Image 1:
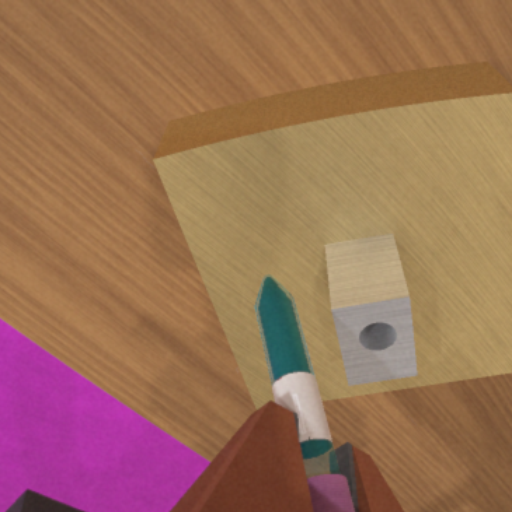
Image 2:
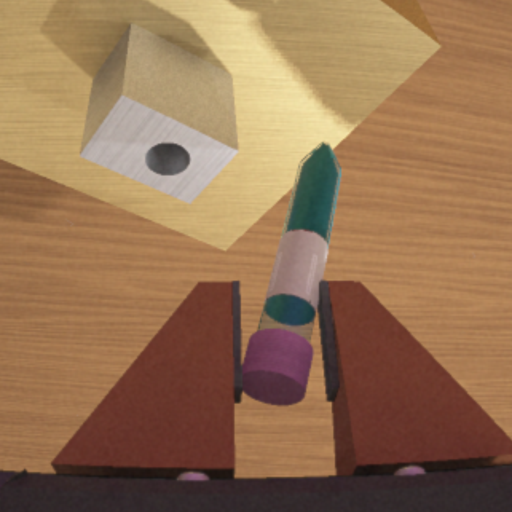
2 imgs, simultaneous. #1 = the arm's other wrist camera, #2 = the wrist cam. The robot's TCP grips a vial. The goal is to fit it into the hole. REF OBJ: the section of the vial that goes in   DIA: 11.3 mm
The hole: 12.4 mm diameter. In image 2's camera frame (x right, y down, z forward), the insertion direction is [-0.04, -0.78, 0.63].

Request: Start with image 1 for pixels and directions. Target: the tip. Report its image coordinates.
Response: [267, 277]

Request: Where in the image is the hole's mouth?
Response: [378, 336]

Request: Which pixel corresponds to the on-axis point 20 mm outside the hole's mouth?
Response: [385, 382]

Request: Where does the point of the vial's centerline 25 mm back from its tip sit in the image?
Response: [285, 347]

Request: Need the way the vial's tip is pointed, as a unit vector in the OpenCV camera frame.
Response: [-0.17, -0.86, 0.48]

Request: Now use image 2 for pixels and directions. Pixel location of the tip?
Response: [325, 145]

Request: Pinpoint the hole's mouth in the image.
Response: [167, 159]

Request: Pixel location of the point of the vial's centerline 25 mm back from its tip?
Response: [311, 210]

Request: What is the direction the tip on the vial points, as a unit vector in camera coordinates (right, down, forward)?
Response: [0.24, -0.75, 0.62]

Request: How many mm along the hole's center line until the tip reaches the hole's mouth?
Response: 1 mm

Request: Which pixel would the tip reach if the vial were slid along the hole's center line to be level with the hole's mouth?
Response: [324, 141]

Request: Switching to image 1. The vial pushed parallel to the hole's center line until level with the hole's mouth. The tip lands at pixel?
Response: [268, 274]

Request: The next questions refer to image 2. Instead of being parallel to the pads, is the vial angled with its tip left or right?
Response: right

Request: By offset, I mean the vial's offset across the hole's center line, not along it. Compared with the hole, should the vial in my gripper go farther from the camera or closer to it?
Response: It should go farther from the camera.

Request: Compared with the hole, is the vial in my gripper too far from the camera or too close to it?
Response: It's too close to the camera.

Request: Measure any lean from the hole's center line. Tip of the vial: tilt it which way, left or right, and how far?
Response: 15.9° to the left

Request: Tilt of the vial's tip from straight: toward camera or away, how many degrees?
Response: Away, 2.4°

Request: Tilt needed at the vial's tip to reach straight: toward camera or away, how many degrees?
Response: Toward, 2.4°

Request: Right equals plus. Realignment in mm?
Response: -43 mm
